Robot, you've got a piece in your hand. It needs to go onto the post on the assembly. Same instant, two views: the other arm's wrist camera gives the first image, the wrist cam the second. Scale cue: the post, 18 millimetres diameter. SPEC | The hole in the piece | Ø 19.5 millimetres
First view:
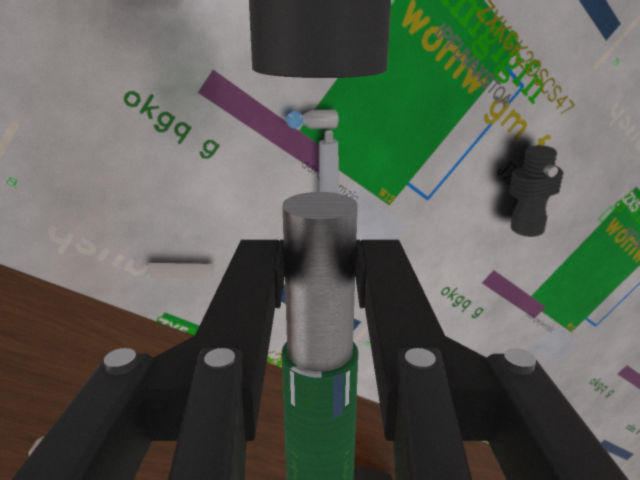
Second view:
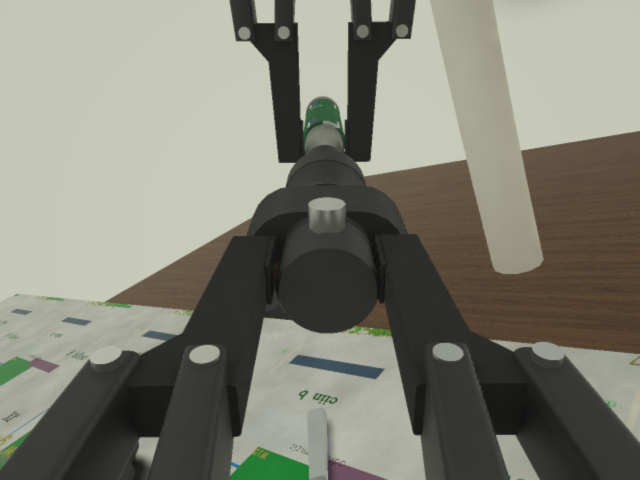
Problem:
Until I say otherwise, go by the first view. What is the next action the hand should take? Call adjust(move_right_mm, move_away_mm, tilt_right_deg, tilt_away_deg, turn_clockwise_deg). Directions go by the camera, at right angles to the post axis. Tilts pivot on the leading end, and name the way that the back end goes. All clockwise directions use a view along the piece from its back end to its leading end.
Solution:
adjust(0.1, 0.5, 0, 0, 0)
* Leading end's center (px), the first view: (319, 69)
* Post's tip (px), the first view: (320, 204)
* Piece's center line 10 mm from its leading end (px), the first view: (319, 18)
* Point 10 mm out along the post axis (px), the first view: (320, 163)
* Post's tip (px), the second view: (324, 166)
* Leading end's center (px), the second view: (325, 188)
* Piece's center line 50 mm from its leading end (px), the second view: (327, 247)
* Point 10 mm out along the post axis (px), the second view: (325, 173)
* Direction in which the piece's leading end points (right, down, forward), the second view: [0.00, -0.41, 0.91]
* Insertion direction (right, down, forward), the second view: [0.00, -0.41, 0.91]
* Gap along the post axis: 31 mm
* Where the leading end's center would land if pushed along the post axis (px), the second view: (324, 165)
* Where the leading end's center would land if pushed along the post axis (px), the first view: (319, 205)

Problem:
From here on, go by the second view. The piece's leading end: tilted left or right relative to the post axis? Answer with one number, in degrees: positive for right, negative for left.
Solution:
0
